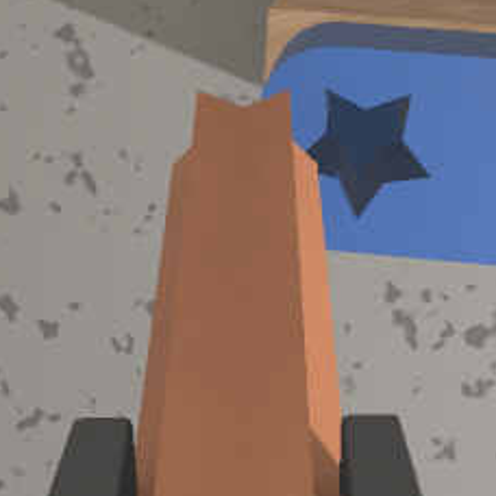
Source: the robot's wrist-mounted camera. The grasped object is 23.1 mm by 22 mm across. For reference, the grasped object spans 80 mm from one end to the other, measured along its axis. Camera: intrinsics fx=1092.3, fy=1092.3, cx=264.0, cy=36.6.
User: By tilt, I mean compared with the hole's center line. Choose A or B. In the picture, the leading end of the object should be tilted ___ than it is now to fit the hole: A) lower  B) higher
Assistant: A
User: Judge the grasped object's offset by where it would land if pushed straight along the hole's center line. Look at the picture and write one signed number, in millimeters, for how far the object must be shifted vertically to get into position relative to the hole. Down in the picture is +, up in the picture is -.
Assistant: +3.4 mm
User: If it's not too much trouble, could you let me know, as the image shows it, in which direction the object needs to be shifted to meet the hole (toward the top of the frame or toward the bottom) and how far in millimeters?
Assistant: Toward the bottom of the frame, 3.4 mm
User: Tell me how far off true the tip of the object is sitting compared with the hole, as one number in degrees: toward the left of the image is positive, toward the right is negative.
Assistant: 5°
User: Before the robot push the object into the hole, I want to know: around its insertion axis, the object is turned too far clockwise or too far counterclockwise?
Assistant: Too far counterclockwise
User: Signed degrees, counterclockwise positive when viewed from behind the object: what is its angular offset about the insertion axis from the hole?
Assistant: +4
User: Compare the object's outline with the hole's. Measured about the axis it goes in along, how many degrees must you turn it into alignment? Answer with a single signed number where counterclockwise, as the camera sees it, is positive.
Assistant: -4 degrees
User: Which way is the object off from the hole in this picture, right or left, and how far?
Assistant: Left, 18.7 mm
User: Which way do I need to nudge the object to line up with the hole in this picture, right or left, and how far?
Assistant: Right, 18.7 mm
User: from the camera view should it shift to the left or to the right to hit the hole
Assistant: to the right
